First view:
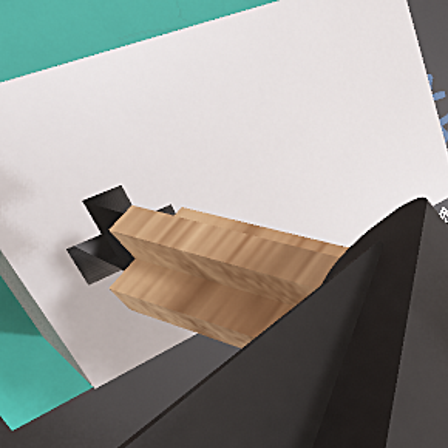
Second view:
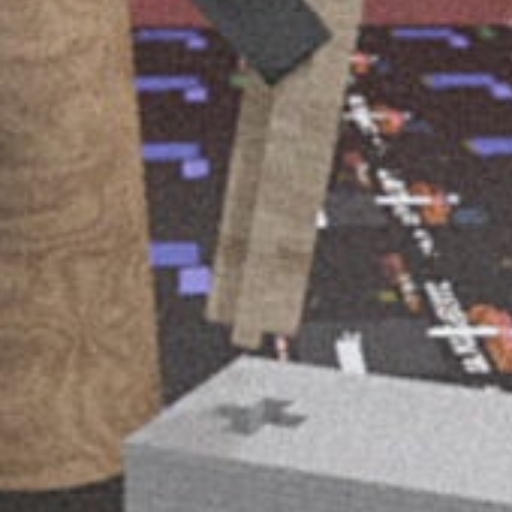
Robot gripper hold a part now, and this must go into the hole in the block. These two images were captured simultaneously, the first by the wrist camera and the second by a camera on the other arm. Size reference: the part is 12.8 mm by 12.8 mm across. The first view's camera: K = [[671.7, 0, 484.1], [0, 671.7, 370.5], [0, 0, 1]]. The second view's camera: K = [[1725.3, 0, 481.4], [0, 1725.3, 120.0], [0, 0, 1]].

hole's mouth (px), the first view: (130, 243)
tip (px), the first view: (151, 256)
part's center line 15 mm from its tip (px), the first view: (245, 283)
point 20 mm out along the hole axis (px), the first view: (185, 265)
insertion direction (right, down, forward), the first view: [-0.67, -0.25, 0.70]
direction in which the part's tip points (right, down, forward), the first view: [-0.88, -0.27, 0.40]
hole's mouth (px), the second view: (258, 415)
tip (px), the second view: (251, 324)
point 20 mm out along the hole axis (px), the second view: (257, 282)
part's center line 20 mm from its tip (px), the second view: (272, 208)
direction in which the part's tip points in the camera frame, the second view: [-0.21, 0.85, 0.48]
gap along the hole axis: 13.4 mm
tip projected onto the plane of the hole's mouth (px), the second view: (252, 412)
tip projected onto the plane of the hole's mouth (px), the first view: (117, 242)
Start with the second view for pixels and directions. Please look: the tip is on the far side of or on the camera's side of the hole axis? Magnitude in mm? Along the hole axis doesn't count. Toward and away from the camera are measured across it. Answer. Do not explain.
1.3 mm to the far side
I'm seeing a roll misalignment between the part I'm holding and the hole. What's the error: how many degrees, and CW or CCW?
18° CCW
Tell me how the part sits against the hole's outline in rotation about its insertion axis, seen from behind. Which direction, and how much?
Counterclockwise, 18 degrees
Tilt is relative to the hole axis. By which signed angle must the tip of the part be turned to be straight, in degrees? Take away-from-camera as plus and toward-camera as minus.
-19°
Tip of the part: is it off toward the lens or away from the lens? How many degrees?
Away from the lens, 19°
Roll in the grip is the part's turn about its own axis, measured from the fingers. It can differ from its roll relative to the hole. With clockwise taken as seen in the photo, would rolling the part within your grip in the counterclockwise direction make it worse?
Yes
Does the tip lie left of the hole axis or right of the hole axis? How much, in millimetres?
0.9 mm left
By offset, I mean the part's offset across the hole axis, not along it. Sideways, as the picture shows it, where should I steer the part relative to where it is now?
Further right
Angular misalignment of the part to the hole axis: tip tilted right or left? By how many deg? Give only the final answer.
9° left
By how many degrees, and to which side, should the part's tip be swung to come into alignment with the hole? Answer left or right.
9 degrees, right
